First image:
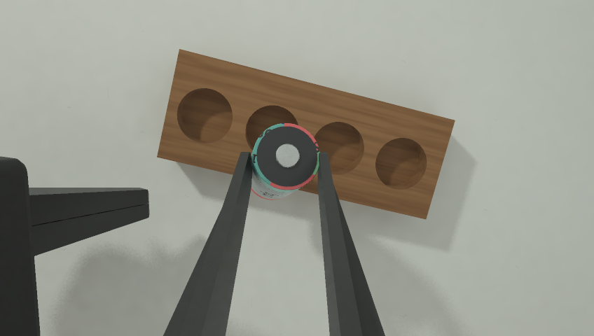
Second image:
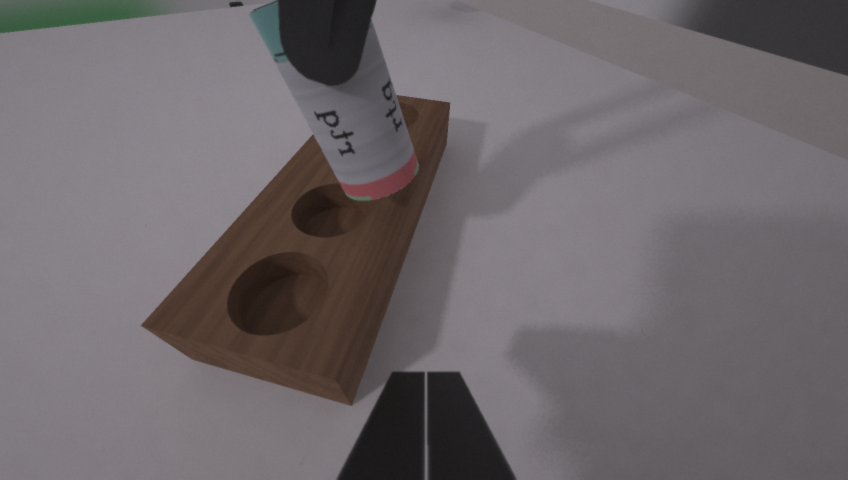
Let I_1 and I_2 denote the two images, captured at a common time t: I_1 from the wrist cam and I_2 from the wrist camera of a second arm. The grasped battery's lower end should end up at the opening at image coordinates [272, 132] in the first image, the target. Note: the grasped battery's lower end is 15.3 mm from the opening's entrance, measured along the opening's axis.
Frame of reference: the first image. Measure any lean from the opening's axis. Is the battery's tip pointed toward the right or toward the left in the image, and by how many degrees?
Toward the left, 6°
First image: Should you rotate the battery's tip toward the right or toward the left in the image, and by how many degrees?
Toward the right, 6°
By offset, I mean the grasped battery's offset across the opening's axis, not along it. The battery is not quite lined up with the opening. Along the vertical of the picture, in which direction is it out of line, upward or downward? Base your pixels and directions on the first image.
Downward
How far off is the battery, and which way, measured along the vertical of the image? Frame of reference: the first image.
20 mm toward the bottom
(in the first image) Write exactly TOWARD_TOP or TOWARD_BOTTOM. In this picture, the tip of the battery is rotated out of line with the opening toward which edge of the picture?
TOWARD_BOTTOM
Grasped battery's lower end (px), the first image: [272, 174]
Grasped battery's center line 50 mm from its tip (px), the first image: [287, 156]
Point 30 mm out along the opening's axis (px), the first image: [273, 136]
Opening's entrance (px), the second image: [331, 208]
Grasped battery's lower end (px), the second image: [381, 176]
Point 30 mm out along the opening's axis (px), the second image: [310, 134]
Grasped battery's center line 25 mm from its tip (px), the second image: [349, 101]
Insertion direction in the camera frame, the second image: [-0.02, 0.65, 0.76]
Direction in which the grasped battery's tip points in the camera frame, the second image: [0.27, 0.70, 0.66]
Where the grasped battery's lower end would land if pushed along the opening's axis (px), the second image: [384, 210]
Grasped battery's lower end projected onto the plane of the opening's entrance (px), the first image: [271, 169]
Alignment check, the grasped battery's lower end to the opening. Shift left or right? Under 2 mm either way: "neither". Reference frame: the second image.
Left
